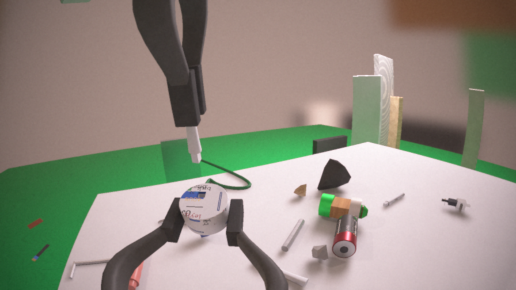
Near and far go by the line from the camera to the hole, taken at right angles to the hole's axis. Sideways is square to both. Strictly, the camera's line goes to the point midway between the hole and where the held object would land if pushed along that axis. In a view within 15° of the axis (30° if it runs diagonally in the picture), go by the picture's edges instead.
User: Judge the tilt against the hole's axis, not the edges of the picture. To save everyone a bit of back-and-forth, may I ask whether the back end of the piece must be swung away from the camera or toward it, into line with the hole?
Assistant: Away
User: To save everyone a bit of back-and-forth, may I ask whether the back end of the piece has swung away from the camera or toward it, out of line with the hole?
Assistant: Toward
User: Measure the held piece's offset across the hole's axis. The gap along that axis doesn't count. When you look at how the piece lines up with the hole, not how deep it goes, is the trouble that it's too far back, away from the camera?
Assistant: Yes
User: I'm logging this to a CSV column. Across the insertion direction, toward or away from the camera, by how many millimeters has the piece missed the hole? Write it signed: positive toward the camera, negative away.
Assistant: -21
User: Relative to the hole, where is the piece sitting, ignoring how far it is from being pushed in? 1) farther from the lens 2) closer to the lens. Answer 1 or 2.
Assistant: 1
